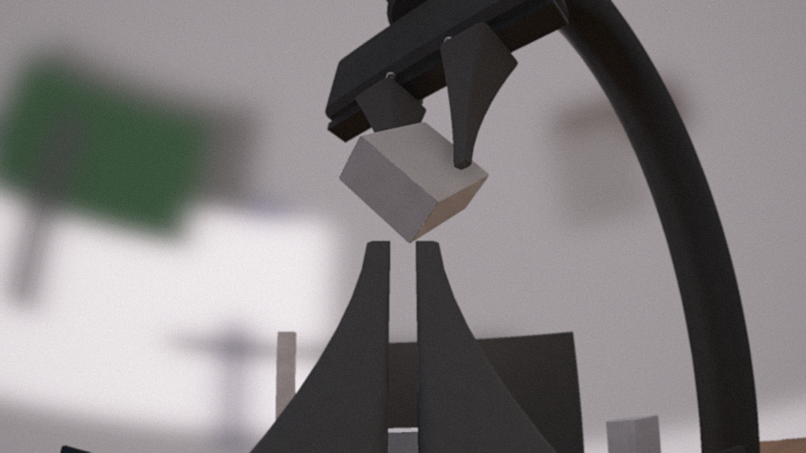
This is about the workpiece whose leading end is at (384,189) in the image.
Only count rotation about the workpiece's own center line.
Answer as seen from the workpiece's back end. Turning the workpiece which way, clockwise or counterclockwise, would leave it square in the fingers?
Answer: Counterclockwise
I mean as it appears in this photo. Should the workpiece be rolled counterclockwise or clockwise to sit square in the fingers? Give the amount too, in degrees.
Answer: 30° clockwise
